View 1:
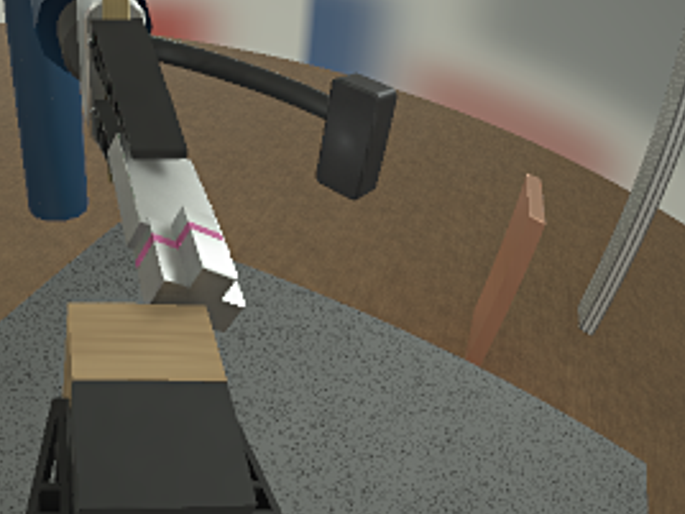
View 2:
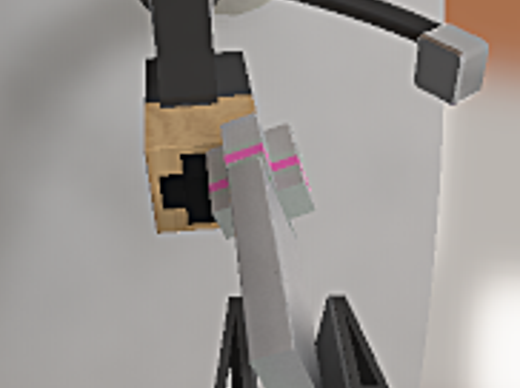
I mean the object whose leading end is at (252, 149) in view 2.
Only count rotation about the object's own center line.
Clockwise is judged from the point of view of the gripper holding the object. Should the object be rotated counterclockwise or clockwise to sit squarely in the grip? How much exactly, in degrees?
24° clockwise

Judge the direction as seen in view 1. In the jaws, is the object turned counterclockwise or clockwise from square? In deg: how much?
24° clockwise

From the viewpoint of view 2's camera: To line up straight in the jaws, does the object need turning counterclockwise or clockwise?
clockwise

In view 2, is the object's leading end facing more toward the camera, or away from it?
away
